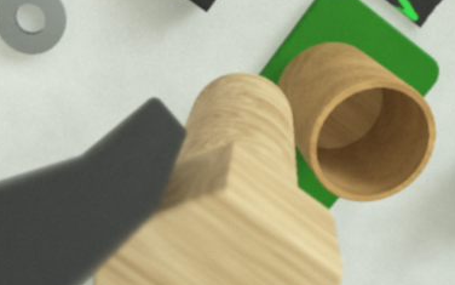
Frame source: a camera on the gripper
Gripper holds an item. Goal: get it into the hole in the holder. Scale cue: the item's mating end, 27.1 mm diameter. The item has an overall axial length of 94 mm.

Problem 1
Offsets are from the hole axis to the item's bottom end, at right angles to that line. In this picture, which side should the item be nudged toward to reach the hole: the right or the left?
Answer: It should be nudged toward the right.
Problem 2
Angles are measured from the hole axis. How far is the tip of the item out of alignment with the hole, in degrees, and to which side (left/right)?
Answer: 11 degrees, right
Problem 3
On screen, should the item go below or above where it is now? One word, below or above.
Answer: below
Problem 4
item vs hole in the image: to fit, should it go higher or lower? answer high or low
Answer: low
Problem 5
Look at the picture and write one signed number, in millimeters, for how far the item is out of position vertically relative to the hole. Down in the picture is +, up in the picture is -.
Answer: -8 mm
